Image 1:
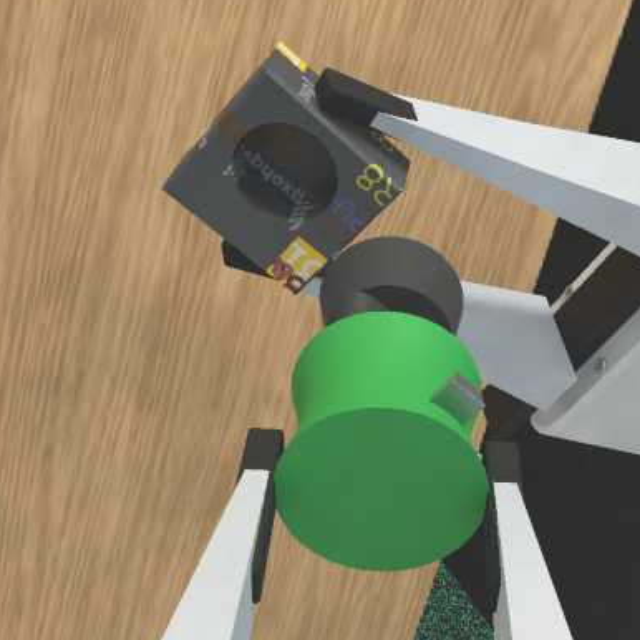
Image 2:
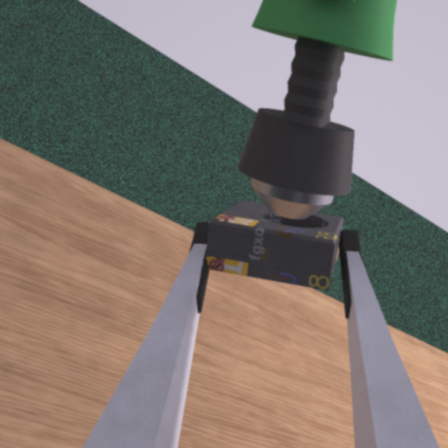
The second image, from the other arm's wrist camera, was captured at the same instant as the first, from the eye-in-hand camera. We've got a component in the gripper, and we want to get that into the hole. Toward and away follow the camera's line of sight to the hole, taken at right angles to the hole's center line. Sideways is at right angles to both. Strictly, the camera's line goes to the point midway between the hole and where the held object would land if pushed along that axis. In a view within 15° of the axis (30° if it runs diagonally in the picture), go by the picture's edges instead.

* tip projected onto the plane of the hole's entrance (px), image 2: [283, 241]
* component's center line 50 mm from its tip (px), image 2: [327, 23]
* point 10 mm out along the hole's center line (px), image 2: [298, 190]
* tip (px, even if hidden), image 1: [393, 279]
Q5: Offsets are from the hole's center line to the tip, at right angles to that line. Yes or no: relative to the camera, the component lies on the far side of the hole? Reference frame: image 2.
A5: No
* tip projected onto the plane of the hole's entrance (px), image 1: [397, 261]
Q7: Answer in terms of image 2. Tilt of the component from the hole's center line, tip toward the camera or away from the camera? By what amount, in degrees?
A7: away, 3 degrees
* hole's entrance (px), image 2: [295, 218]
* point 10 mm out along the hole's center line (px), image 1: [276, 194]
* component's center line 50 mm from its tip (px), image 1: [386, 408]
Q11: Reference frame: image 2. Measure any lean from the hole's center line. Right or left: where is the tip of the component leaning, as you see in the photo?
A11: left
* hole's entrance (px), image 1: [285, 174]
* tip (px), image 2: [287, 212]
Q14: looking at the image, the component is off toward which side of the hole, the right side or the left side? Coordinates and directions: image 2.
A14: the left side
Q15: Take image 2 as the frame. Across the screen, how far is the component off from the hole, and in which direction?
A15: 2.5 mm to the left
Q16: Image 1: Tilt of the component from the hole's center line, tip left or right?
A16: left
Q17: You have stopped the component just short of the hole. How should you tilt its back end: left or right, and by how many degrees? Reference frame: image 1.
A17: Left, 4°
